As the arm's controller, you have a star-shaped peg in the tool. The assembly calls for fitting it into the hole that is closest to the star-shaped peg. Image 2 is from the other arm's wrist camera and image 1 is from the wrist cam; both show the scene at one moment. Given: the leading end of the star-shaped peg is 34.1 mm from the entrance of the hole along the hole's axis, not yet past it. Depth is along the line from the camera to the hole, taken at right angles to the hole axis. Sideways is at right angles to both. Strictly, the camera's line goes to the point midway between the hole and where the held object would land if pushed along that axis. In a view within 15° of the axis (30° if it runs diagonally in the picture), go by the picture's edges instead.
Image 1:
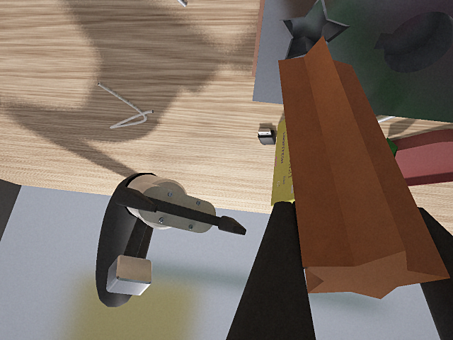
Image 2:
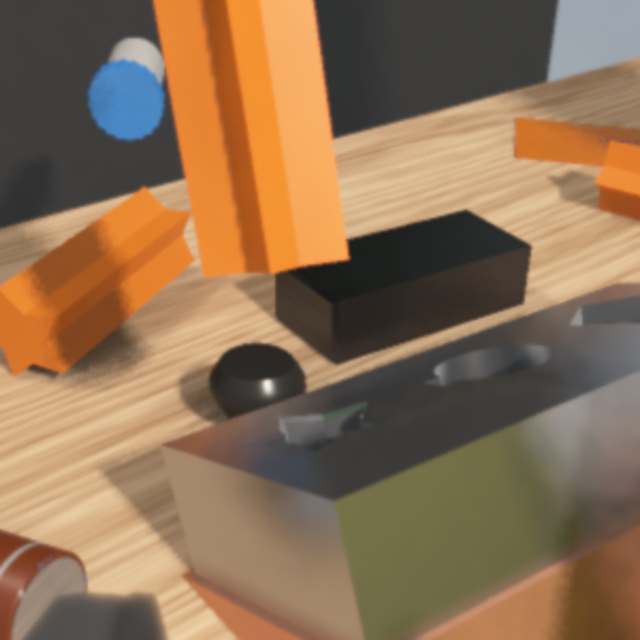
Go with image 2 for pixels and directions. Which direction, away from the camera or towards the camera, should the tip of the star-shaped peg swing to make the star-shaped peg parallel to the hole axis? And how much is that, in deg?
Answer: 2° away
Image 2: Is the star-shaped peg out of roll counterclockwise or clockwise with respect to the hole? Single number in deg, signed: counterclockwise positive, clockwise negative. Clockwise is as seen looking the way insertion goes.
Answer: 0
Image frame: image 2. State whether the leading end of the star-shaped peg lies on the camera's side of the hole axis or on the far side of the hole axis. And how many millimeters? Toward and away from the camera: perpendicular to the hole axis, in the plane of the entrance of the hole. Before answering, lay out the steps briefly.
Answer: Image 2: tip at [278, 266], hole at [320, 426]
Image 1: tip at [311, 73], hole at [311, 34]
Let g be the gap along the axis, d the offset away from image 2's camera, and s the offset to the right in image 2
s ≈ -1.4 mm
In image 2 it looks 32.5 mm out along the axis: 0.96 g + 0.27 d = 32.5
In image 1 it looks -2.1 mm across the axis (right is positive): 0.8 d + 0.59 s = -2.1
Solving: g = 34.3 mm, d = -1.6 mm
Final answer: 1.6 mm to the camera's side
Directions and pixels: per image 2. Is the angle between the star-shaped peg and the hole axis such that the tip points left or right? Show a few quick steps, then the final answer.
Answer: Tip at [278, 266]
30 mm back along its center line: [252, 104]
If it were straight, that would be at [243, 105]
The difference has a component of 9.6 px right
At about 5.37 px/mm, that's 9.6 / 5.37 = 1.8 mm
Its back end leans asin(1.8 / 30) = 3° that way, so its tip points left
Final answer: Left
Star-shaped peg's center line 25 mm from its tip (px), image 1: [321, 113]
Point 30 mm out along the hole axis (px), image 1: [316, 67]
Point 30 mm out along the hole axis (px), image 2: [289, 284]
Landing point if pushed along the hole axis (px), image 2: [314, 430]
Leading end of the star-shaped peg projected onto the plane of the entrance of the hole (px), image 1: [306, 35]
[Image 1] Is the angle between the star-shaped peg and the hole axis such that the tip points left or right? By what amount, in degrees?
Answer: 4° left
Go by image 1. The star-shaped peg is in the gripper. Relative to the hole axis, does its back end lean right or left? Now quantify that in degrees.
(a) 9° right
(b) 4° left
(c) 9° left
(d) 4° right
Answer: d
